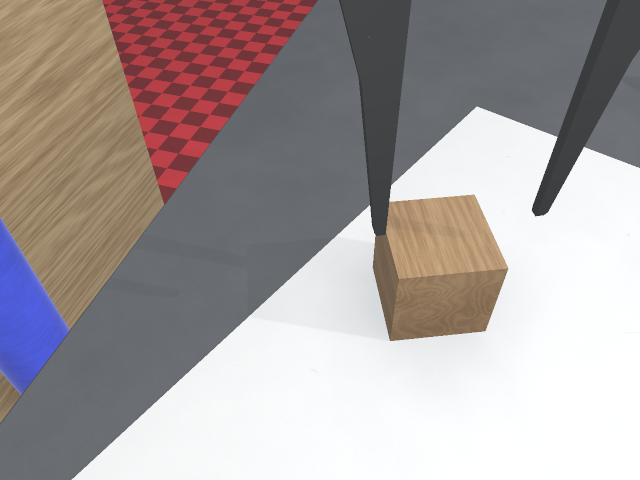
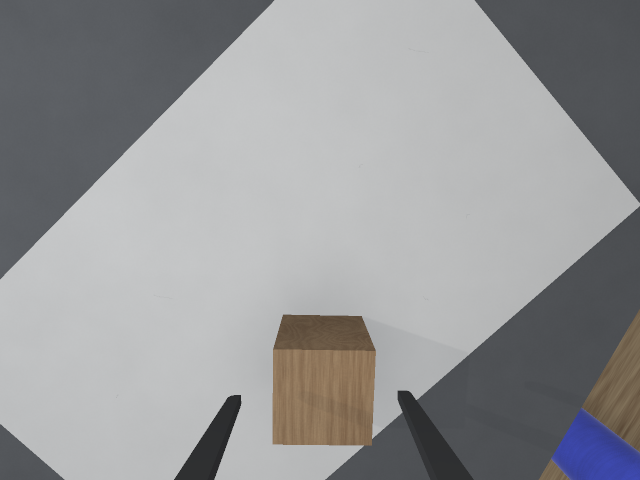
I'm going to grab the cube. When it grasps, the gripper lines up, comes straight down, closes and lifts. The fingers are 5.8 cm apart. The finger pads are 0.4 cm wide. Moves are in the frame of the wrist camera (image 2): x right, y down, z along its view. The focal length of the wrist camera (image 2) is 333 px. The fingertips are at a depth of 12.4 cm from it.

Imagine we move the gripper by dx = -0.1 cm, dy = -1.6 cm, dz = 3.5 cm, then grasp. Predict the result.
It slips out as the fingers close.
